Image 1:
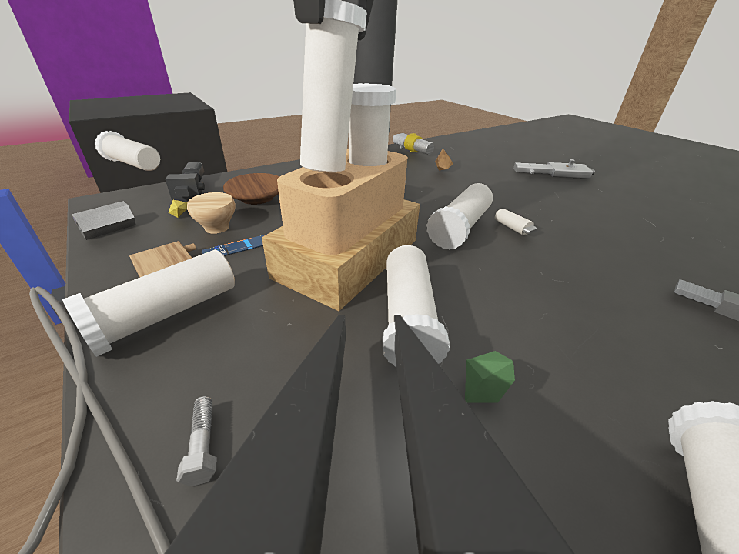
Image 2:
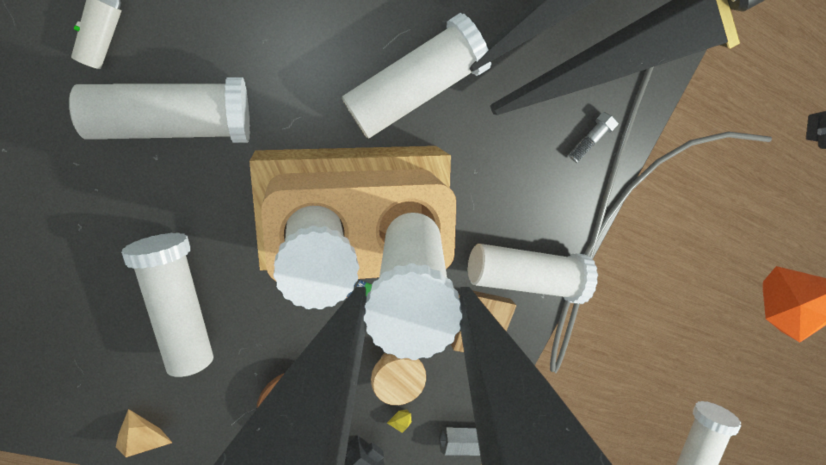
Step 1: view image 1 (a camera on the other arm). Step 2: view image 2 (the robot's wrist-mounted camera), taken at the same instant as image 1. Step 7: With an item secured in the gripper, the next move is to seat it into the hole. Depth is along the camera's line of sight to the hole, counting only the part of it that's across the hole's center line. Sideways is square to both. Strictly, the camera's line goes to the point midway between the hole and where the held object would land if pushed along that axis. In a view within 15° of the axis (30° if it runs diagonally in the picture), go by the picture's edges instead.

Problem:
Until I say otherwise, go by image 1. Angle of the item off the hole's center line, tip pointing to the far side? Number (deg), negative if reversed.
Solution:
-9
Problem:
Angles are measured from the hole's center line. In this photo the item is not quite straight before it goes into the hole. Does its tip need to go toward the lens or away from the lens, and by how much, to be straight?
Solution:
Away from the lens, 9°
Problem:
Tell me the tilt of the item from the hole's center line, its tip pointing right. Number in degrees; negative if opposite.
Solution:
-7
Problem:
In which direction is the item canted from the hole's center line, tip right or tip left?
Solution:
Left
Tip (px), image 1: (322, 168)
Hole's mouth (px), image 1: (327, 177)
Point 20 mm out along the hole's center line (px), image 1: (325, 144)
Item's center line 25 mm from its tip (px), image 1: (325, 124)
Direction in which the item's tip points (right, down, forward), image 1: [-0.13, 0.89, 0.44]
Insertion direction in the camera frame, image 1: [-0.03, 0.81, 0.59]
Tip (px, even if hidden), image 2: (412, 238)
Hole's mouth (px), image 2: (408, 230)
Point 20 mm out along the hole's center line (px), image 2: (416, 243)
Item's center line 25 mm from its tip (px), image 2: (412, 257)
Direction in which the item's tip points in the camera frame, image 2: [0.00, -0.33, 0.94]
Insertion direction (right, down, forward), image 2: [-0.20, -0.32, 0.93]
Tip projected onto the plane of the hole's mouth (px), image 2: (410, 234)
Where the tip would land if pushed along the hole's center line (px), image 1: (323, 177)
